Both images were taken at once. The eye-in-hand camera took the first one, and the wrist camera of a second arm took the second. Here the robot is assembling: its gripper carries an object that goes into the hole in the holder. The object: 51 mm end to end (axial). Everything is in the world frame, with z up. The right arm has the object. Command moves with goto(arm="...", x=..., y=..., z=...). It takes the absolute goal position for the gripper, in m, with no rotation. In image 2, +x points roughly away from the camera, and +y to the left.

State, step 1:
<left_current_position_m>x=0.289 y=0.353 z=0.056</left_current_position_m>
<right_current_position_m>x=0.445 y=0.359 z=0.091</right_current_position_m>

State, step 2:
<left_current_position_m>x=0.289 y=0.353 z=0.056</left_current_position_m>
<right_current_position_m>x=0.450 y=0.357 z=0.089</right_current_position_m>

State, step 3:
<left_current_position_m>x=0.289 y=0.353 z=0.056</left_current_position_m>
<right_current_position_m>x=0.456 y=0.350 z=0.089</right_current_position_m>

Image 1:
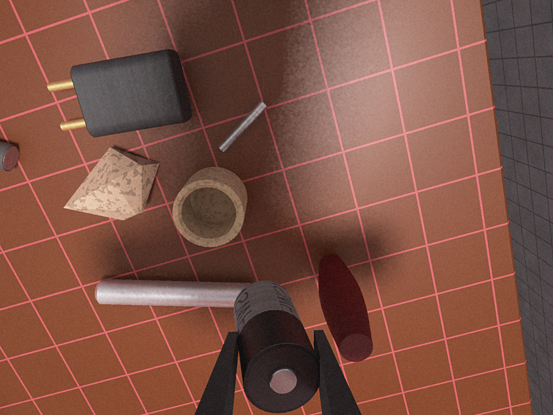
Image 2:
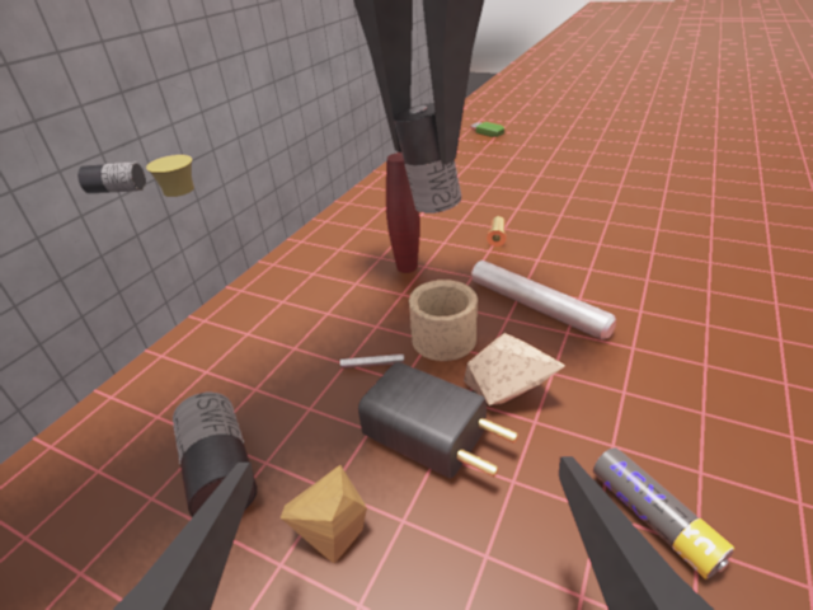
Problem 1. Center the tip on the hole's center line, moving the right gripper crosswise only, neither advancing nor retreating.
goto(arm="right", x=0.414, y=0.349, z=0.089)
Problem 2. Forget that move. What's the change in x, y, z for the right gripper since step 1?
x=0.011 y=-0.009 z=-0.002
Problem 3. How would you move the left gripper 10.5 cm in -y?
goto(arm="left", x=0.289, y=0.248, z=0.056)
